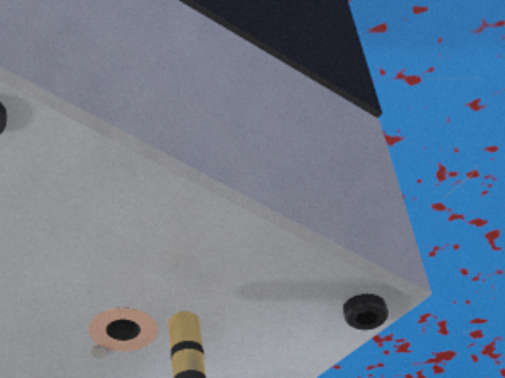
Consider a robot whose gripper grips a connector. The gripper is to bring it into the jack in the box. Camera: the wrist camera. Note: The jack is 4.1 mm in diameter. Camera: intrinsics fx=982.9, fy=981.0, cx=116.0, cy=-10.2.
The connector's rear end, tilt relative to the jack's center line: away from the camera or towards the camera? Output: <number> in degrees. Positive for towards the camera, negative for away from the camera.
0

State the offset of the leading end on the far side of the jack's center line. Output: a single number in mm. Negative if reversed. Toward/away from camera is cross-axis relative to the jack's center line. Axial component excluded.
-6.7

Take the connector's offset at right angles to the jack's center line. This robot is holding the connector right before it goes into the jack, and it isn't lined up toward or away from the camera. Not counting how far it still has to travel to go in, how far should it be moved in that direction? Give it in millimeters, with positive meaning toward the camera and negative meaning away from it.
-6.7 mm
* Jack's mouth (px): (123, 329)
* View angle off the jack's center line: 54°
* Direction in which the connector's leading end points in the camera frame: [-0.02, -0.57, 0.82]
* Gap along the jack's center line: 3.4 mm
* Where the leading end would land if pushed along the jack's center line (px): (182, 292)
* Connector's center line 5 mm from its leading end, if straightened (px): (185, 357)
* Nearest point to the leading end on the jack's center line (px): (122, 355)
